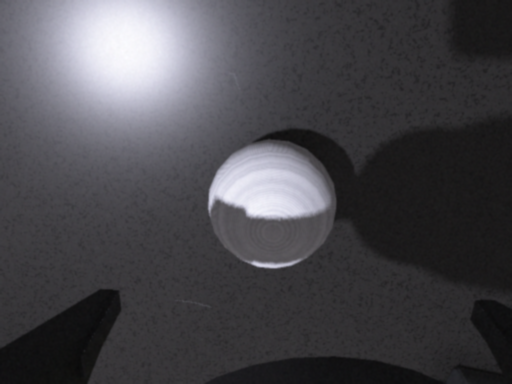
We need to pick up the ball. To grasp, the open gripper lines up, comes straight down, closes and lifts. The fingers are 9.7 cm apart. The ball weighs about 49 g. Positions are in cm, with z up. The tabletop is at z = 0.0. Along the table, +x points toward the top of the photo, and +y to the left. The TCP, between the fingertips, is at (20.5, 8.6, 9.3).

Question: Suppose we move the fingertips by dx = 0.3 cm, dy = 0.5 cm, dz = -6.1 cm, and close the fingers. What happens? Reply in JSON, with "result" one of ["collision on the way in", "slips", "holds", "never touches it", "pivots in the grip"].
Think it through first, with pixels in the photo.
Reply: Open fingertips: (157, 204) and (391, 210)
Their height above the table: 3.2 cm
Way in: clear.
The fingers overlap it by 2.2 cm from their tips.
Width at the pads: 5.1 cm
Once gripped, the pads press on it about 10° from head-on.
Weight: about 49 g
Center of mass: (271, 203), 0.1 cm horizontally from the middle of where it's gripped
The pads can hold that.
Answer: {"result": "holds"}

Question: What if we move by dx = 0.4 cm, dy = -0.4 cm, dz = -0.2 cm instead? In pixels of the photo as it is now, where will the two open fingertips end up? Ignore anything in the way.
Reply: (137, 283) and (486, 293)

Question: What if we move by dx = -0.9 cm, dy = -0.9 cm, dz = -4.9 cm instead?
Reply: (187, 243) and (432, 249)
